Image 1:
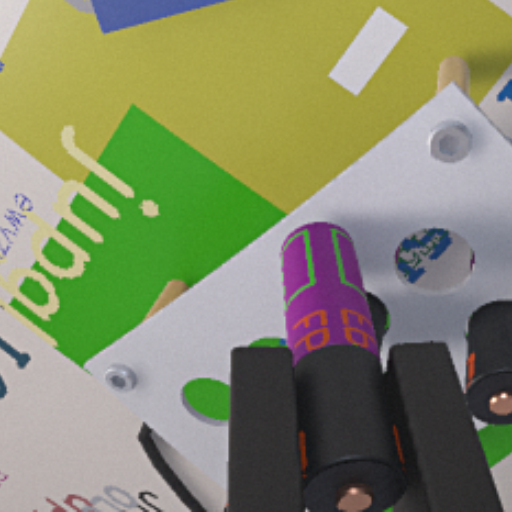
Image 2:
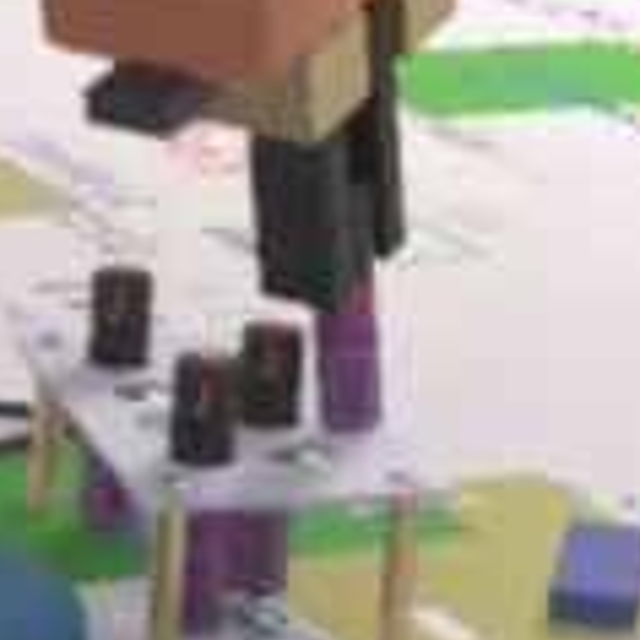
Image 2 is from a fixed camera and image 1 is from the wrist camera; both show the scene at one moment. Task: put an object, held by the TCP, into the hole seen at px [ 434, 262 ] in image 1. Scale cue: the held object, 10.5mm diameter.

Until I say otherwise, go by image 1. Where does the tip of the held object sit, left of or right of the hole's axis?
Left

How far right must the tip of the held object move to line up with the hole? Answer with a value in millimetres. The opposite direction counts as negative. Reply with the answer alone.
16.5

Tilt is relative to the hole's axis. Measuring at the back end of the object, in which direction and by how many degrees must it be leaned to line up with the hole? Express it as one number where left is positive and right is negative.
+16°

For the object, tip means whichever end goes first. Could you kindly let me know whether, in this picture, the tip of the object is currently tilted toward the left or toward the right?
The tip is tilted toward the left.

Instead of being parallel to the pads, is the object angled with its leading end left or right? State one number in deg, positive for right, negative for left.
0
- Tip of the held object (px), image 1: (317, 251)
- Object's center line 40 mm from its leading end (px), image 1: (349, 462)
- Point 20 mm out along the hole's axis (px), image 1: (423, 351)
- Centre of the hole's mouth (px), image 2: (298, 452)
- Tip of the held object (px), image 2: (351, 418)
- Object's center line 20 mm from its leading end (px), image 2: (344, 311)
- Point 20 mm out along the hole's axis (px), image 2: (308, 330)
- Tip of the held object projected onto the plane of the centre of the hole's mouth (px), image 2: (350, 427)
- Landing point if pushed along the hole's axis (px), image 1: (319, 246)
